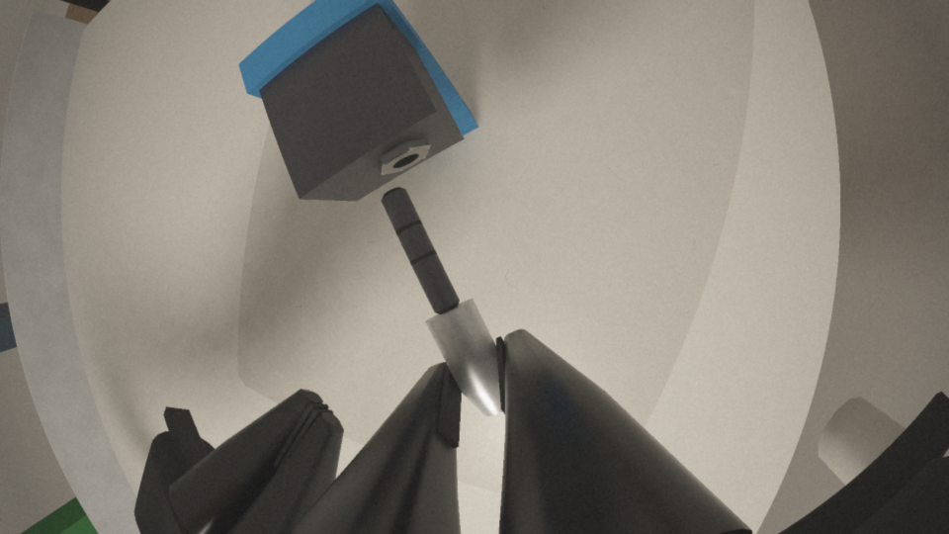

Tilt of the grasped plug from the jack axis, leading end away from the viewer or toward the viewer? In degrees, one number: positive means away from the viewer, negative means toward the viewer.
3.2

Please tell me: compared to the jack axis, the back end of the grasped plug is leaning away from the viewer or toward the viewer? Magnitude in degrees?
Toward, 3.2°
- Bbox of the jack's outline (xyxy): [392, 153, 418, 168]

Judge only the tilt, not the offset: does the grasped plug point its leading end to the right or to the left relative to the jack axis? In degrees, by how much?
Right, 0.6°
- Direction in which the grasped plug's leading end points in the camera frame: [-0.44, -0.90, 0.00]
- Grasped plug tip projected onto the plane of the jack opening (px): (381, 168)

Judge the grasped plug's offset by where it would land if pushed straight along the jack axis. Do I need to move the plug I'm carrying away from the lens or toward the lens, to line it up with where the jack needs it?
I need to move it away from the lens.

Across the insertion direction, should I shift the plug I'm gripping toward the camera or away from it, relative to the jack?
I should shift it away from the camera.
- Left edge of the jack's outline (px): (392, 167)
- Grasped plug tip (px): (392, 191)
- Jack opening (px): (405, 161)

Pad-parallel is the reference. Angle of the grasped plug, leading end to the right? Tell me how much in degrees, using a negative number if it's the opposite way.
-0.3
